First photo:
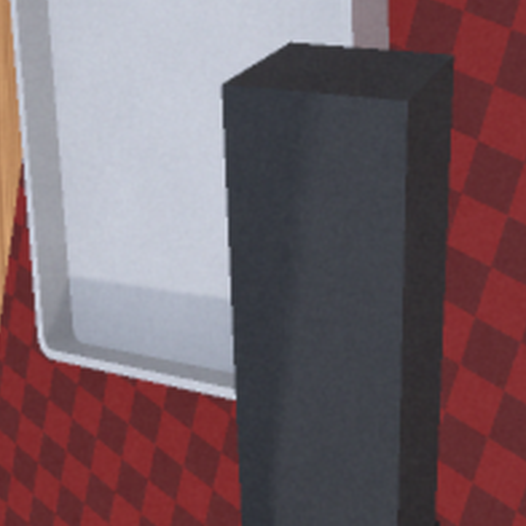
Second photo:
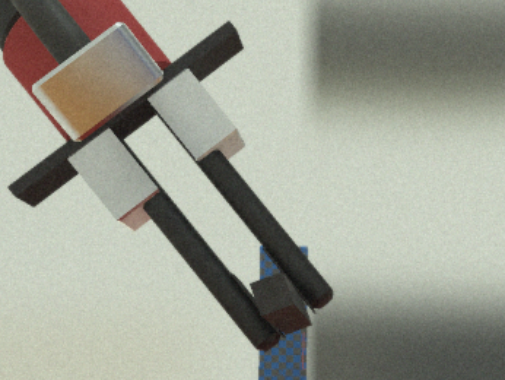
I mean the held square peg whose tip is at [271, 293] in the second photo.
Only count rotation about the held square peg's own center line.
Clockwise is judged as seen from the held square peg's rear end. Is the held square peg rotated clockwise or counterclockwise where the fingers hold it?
Counterclockwise
